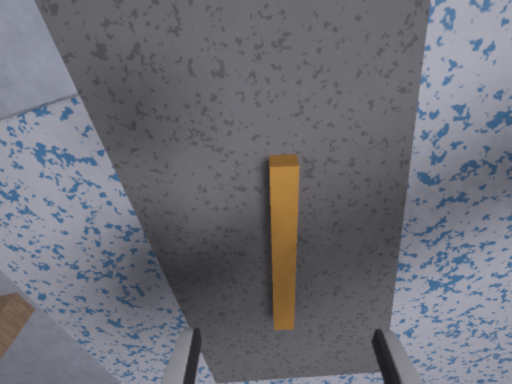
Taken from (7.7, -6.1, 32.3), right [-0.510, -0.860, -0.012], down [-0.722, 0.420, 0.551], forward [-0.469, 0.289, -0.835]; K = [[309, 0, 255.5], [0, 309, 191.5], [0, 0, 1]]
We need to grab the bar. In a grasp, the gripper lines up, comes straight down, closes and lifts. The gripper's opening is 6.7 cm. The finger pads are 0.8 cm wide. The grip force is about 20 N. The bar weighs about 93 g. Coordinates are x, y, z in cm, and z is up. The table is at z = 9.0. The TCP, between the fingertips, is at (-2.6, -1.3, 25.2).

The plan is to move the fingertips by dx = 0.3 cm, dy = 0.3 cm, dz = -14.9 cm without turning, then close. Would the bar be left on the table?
Yes.

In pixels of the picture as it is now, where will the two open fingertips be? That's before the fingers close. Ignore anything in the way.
(225, 157) and (309, 156)

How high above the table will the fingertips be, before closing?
1.3 cm

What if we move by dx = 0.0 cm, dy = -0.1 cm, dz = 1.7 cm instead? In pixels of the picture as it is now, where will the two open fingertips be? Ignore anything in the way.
(196, 378) and (391, 379)

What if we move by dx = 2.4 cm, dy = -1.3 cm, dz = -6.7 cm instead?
(214, 185) and (342, 185)

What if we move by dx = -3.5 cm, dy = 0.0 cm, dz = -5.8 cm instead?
(251, 274) and (363, 274)

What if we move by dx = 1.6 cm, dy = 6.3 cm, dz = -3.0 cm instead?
(91, 298) and (222, 298)
